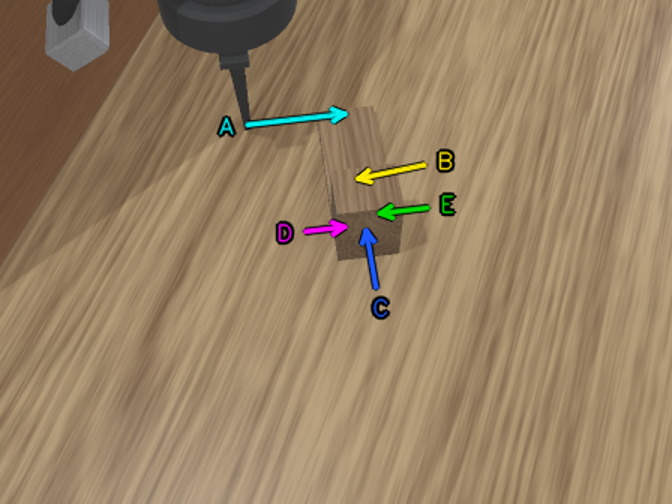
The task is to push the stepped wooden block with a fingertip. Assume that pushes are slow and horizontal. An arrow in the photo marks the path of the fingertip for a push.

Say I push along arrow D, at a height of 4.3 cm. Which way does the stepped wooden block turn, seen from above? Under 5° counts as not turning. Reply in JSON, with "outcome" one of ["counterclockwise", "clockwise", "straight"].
{"outcome": "counterclockwise"}
